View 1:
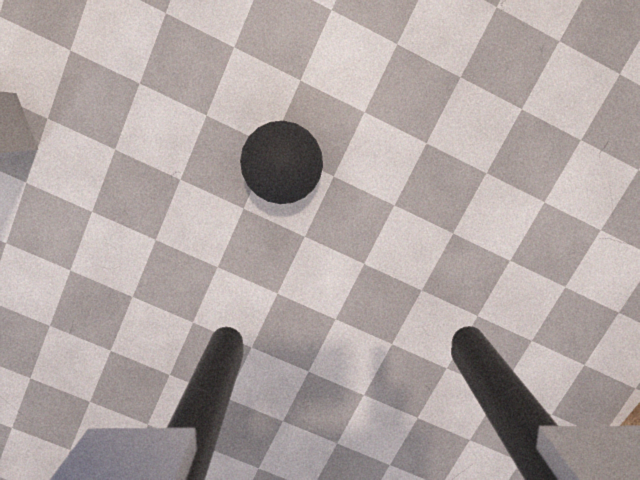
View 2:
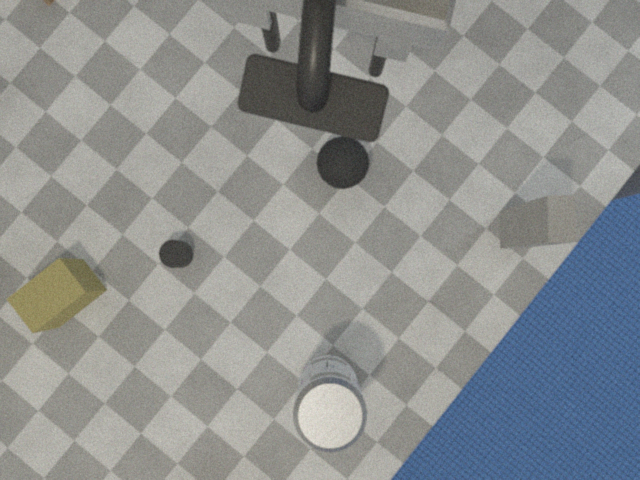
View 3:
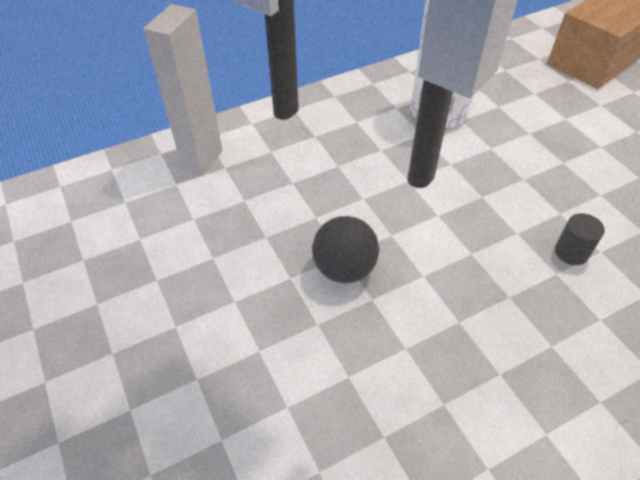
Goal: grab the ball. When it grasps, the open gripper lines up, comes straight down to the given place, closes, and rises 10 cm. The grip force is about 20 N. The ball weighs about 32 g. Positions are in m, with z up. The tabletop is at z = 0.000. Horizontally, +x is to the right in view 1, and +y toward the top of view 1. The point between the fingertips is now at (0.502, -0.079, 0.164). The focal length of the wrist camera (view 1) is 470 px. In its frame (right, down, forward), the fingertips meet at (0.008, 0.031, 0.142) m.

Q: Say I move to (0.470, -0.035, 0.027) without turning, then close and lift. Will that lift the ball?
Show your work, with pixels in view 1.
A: Open fingertips: (220, 164) and (330, 164)
Their height above the table: 0.027 m
Way in: clear.
The fingers overlap it by 0.020 m from their tips.
Width at the pads: 0.044 m
Once gripped, the pads press on it about 10° from head-on.
Weight: about 32 g
Center of mass: (281, 163), 0.000 m horizontally from the middle of where it's gripped
The pads can hold that.
Answer: Yes.
